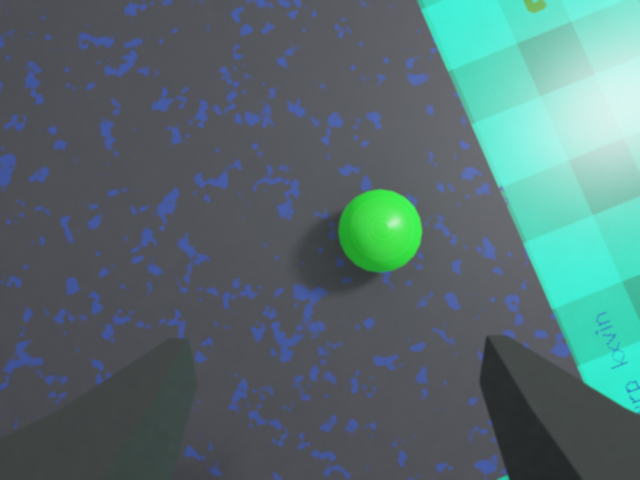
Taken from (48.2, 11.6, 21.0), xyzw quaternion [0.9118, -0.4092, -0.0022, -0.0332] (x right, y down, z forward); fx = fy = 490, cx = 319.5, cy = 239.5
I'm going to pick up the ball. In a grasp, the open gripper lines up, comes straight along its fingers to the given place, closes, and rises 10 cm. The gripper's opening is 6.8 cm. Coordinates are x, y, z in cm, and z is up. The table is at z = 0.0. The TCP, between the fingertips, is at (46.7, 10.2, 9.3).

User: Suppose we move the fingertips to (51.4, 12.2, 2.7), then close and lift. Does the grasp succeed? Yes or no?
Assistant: No

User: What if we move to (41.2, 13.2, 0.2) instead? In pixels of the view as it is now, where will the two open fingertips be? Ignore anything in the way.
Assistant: (116, 370) and (276, 369)
